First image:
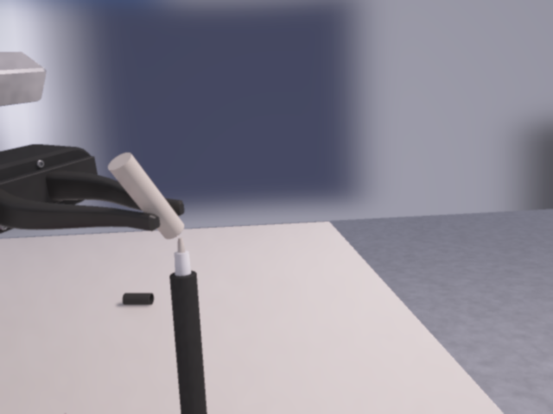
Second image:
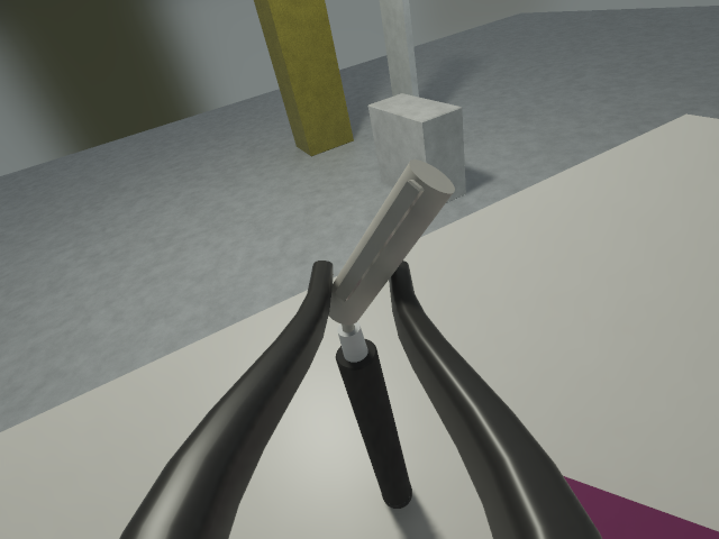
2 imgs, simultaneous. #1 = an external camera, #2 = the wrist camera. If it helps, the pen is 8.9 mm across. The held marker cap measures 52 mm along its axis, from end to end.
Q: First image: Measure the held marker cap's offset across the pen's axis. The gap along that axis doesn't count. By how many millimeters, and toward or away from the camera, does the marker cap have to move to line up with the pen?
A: 2.2 mm toward the camera.
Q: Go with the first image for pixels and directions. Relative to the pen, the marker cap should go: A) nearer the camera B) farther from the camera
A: A
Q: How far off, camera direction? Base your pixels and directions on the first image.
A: 2.2 mm too far from the camera.
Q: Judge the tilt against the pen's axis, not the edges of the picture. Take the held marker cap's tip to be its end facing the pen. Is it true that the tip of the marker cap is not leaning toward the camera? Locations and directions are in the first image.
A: Yes
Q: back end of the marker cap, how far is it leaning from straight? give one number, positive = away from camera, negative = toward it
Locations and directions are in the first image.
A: -29°
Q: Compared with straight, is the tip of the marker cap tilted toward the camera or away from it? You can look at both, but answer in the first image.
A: The tip is tilted 29° away from the camera.
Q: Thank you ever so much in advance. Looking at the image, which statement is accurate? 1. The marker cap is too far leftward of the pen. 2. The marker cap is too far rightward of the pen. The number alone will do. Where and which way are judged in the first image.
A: 1
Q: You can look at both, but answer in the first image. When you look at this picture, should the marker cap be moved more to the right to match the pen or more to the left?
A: right
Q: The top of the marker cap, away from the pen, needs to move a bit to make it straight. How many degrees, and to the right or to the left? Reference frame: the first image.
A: 26° to the right
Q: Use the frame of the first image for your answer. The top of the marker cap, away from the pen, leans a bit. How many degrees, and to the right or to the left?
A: 26° to the left
